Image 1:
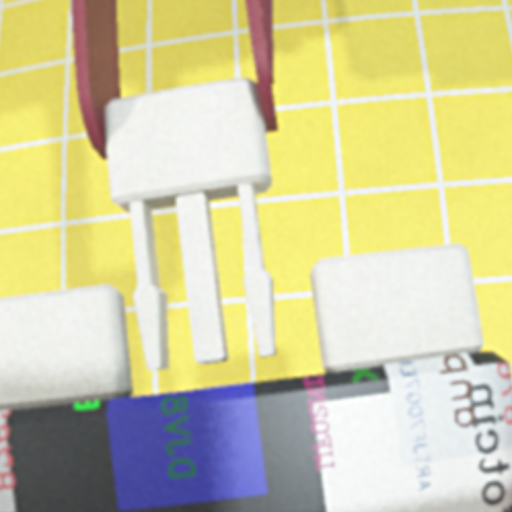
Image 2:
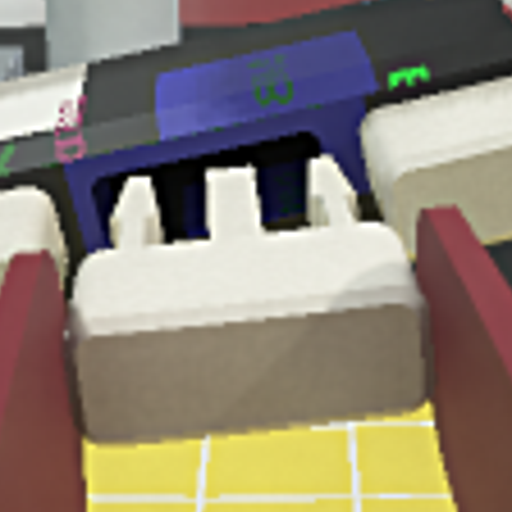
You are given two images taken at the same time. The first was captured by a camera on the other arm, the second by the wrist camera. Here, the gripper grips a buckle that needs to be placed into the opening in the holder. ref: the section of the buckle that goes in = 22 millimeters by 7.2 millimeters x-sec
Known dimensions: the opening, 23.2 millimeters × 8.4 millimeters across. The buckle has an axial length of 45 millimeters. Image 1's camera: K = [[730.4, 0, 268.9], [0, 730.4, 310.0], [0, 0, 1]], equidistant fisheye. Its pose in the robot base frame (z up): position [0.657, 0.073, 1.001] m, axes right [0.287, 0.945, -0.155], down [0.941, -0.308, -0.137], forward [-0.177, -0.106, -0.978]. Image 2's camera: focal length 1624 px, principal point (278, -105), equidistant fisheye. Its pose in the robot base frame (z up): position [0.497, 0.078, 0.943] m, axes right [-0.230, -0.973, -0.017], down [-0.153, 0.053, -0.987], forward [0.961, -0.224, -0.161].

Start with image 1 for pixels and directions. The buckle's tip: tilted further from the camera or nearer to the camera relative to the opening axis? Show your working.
Tip at (213, 362)
30 mm back along its center line: (191, 179)
If it were straight, that would be at (192, 182)
The difference has a component of 3.9 px nearer to the camera
At about 2.0 px/mm, that's 3.9 / 2.0 = 2.0 mm
Its tail end leans asin(2.0 / 30) = 4° that way, so its tip points further from the camera
So: Further

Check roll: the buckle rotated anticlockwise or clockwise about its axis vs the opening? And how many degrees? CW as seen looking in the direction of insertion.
7 degrees clockwise

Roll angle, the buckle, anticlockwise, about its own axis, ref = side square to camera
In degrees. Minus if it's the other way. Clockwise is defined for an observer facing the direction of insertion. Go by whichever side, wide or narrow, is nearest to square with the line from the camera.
-8
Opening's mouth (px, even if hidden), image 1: (228, 387)
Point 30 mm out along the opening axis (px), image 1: (207, 204)
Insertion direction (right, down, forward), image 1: [0.13, 0.98, -0.15]
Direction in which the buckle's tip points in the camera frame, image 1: [0.13, 0.99, -0.08]
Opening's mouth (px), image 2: (212, 193)
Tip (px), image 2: (233, 202)
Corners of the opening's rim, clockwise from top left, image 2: (87, 179), (317, 127), (335, 205), (108, 256)
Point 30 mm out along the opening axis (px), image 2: (221, 312)
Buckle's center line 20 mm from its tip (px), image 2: (239, 266)
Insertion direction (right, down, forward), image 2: [-0.07, -0.15, 0.99]
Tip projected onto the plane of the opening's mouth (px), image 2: (231, 188)
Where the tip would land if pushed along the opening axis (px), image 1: (216, 388)
